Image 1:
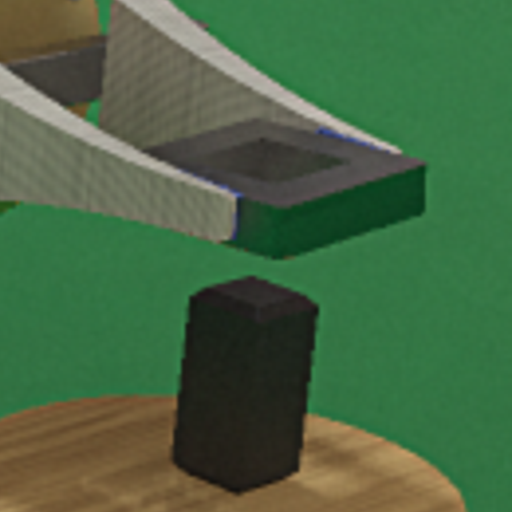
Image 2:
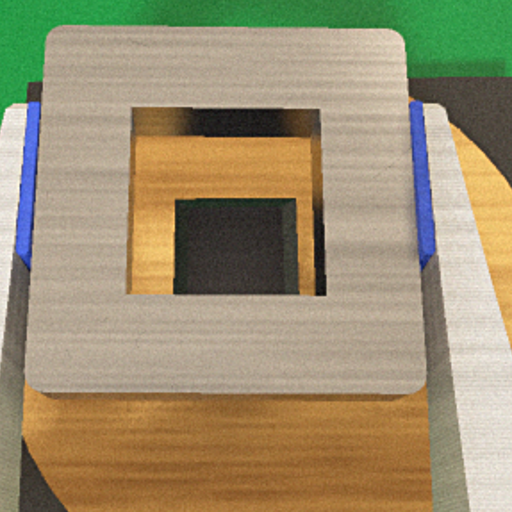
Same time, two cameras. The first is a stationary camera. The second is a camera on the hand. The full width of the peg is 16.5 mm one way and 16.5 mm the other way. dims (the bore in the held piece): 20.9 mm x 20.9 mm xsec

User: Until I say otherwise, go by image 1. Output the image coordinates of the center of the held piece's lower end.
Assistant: (267, 212)

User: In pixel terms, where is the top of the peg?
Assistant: (255, 290)

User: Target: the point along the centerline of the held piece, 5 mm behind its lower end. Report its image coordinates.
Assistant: (268, 185)

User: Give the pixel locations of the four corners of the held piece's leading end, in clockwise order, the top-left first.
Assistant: (104, 211), (255, 167), (429, 213), (281, 262)

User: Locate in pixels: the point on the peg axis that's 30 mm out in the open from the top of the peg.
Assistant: (274, 126)

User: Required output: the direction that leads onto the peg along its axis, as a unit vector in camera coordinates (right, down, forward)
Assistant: [-0.12, 0.98, 0.13]

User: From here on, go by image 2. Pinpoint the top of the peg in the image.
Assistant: (235, 252)

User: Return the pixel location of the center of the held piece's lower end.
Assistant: (223, 221)

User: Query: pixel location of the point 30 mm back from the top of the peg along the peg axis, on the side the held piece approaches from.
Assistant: (233, 168)

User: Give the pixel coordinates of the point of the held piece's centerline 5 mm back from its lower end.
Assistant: (224, 209)

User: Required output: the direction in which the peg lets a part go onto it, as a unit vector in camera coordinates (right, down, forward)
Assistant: [0.03, 0.37, 0.93]

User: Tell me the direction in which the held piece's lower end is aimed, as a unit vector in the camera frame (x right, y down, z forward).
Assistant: [-0.02, 0.32, 0.95]

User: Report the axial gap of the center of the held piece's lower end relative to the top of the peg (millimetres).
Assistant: 14.0 mm

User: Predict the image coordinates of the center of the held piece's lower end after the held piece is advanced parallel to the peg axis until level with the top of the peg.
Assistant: (225, 255)

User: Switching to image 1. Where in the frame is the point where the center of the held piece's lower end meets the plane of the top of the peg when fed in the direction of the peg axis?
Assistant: (258, 288)

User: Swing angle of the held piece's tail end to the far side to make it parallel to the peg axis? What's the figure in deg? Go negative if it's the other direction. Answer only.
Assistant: 0

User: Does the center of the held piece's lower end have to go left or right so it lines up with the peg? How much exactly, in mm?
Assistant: left, 0.5 mm

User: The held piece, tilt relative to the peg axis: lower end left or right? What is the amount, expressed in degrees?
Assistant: right, 4°

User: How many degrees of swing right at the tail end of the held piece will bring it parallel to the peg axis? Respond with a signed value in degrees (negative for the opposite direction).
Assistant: +4

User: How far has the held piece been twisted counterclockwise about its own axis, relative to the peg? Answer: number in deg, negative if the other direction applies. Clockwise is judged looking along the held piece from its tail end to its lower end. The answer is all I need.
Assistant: 0

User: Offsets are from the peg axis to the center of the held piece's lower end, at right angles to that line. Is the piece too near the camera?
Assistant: No

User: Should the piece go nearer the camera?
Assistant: Yes

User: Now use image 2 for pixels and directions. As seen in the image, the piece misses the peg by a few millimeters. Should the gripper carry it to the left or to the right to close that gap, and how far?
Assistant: To the right, 1.3 mm
